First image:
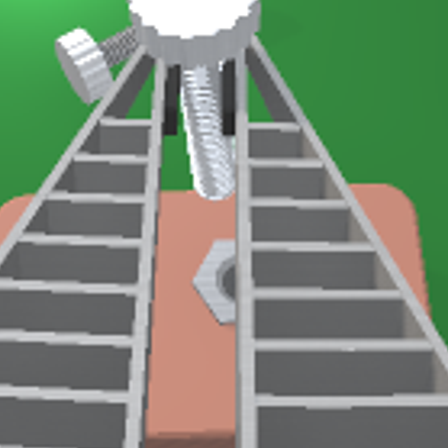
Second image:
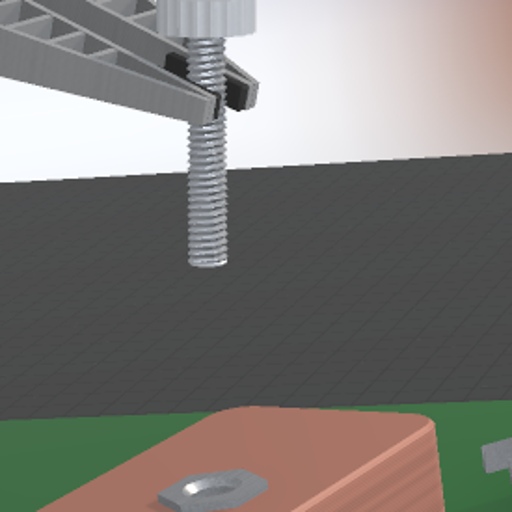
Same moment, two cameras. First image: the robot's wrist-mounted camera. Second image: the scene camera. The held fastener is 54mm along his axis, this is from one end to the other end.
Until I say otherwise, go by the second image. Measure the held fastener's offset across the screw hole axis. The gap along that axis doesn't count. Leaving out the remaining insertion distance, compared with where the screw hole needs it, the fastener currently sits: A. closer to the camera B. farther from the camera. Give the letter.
B
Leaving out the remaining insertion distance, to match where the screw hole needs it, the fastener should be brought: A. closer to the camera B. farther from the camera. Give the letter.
A
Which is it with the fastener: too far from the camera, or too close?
Too far from the camera, 5 mm.
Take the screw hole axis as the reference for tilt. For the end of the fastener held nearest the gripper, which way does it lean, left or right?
right
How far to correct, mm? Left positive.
5 mm
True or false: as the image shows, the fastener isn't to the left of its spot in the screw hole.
True
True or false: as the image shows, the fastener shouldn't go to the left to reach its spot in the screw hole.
False
